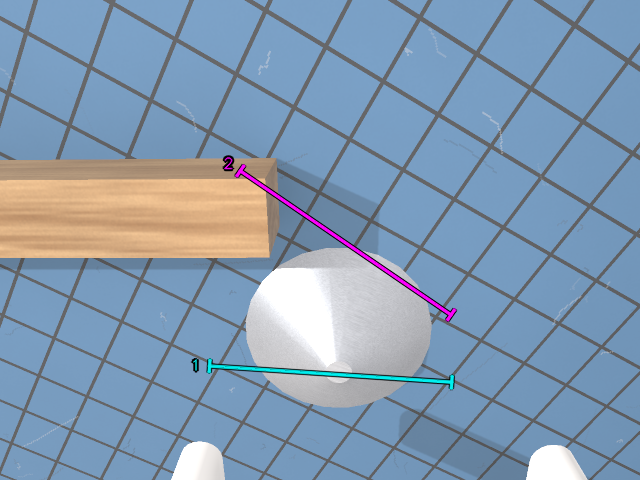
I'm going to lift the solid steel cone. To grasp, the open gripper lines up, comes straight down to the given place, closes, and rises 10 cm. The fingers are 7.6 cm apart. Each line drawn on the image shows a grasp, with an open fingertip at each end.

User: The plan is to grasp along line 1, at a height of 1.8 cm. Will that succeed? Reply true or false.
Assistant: false
